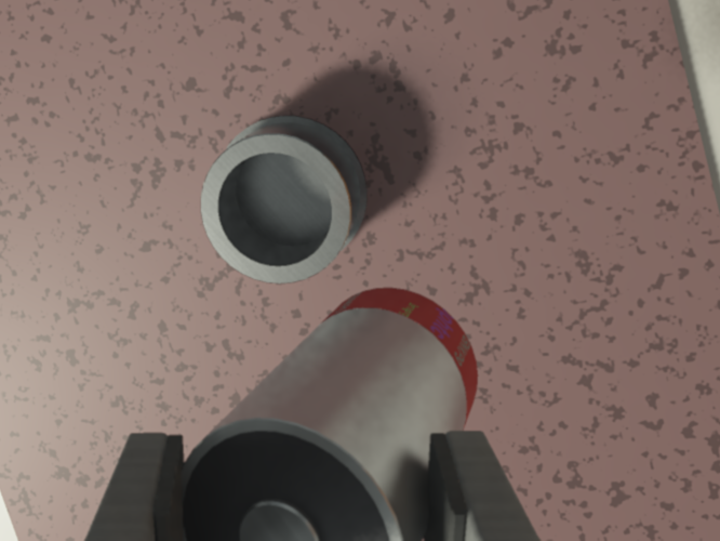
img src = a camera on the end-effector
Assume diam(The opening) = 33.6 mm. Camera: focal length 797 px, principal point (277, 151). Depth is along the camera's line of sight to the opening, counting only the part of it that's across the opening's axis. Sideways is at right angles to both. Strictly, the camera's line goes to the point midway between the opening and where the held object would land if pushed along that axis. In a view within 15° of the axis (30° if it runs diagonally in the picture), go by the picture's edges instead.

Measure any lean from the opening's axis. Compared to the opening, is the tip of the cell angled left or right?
Right.
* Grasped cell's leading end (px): (395, 366)
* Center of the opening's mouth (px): (273, 210)
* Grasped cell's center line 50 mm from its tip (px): (310, 495)
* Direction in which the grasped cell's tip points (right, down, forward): [0.38, -0.13, 0.92]
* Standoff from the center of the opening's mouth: 63.8 mm
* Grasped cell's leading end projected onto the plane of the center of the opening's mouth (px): (412, 265)
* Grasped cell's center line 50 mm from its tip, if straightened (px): (369, 520)
